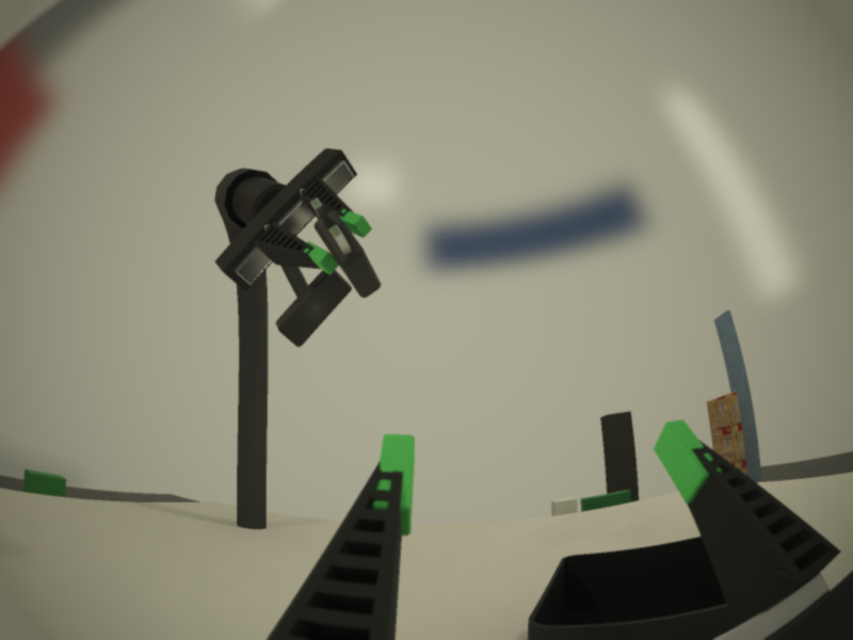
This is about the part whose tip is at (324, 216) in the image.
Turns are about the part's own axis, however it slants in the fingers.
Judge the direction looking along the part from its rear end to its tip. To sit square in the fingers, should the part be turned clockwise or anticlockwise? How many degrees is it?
16° clockwise
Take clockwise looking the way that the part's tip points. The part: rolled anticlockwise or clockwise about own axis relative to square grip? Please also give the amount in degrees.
16° anticlockwise
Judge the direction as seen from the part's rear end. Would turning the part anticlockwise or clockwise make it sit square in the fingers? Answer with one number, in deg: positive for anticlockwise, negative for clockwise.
-16
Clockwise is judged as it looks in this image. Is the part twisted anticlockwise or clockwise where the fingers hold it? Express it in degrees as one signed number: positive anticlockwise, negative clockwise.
-16
